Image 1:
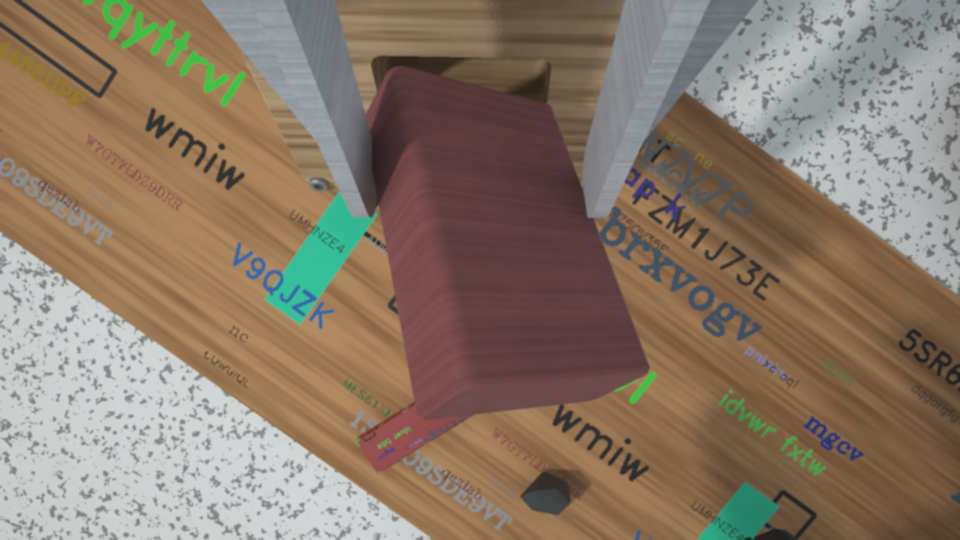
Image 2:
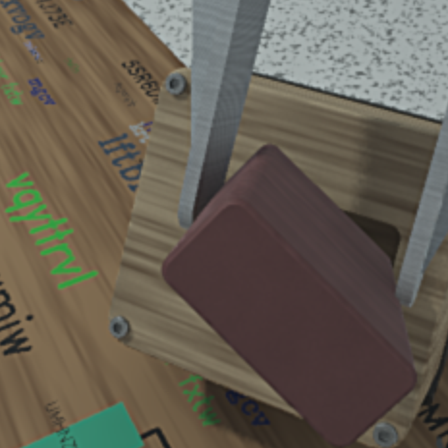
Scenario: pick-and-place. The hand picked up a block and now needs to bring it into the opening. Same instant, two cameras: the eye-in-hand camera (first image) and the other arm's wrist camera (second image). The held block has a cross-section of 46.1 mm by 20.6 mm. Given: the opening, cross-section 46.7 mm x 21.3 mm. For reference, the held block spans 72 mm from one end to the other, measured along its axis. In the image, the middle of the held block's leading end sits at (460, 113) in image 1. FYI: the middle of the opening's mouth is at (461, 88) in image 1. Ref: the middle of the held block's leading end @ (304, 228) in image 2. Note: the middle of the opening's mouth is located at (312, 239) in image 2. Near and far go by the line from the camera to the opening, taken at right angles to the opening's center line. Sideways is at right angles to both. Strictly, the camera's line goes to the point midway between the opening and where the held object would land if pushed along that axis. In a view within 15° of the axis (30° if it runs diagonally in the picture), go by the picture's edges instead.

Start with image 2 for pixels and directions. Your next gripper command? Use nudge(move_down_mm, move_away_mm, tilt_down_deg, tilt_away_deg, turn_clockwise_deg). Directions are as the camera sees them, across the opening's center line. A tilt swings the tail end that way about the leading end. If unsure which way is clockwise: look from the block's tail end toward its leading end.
nudge(3.5, 4.3, -11, 11, -31)
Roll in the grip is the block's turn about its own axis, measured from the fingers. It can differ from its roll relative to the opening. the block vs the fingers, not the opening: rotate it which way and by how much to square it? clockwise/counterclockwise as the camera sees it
counterclockwise, 30°
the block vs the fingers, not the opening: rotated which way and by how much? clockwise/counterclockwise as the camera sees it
clockwise, 30°
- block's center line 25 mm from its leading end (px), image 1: (484, 195)
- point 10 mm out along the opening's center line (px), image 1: (459, 116)
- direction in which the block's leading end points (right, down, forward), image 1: [-0.23, -0.88, 0.43]
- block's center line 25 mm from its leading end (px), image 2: (300, 253)
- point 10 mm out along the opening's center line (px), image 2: (301, 244)
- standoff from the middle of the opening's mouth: 14.1 mm
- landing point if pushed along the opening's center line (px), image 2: (319, 221)
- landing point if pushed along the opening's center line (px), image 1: (463, 72)
